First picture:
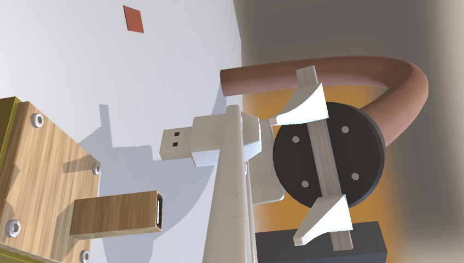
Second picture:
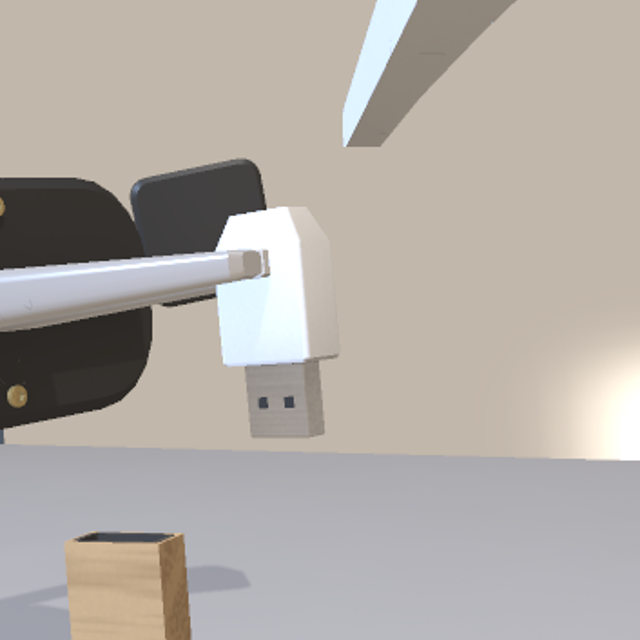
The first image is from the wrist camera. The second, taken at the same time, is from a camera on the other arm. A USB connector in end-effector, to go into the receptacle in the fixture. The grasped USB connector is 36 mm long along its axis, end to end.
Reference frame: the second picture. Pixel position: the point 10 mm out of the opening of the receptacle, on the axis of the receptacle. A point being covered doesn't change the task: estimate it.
(118, 469)

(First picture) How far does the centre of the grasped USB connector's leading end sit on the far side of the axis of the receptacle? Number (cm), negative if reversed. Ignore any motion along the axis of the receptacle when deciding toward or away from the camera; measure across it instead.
-2.1

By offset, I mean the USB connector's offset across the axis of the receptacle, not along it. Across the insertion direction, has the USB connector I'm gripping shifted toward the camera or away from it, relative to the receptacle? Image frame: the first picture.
It has shifted toward the camera.

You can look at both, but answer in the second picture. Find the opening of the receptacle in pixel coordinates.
(123, 537)

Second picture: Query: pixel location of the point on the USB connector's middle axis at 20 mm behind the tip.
(276, 313)

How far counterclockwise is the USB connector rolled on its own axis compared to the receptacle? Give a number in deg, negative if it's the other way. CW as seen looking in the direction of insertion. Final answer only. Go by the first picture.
-16

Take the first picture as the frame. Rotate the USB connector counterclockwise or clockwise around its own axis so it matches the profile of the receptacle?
counterclockwise

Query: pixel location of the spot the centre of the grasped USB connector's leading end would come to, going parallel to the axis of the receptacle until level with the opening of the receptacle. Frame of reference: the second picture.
(292, 504)

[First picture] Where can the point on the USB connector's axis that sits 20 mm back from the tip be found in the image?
(215, 139)

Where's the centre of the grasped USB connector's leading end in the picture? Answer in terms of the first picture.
(163, 145)

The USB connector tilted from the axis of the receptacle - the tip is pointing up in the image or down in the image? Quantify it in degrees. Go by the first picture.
1 degree up

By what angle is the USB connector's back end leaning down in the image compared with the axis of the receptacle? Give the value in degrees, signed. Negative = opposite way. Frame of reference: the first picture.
1

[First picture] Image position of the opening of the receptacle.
(159, 211)

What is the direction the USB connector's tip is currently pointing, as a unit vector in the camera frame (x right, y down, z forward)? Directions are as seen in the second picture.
[0.09, 1.00, 0.02]

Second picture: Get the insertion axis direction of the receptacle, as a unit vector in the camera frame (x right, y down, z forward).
[0.07, 1.00, 0.02]

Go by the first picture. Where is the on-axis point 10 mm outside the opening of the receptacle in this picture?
(182, 208)

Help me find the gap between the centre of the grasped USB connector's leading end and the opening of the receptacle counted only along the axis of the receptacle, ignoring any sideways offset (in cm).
1.1

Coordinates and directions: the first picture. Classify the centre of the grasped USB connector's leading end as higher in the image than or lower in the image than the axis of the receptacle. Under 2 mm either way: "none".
higher

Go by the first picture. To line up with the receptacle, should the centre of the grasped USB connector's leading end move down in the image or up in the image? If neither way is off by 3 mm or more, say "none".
down

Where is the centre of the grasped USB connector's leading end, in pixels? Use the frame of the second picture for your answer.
(287, 435)

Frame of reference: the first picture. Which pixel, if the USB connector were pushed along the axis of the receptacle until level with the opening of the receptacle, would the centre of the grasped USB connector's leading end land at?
(134, 148)
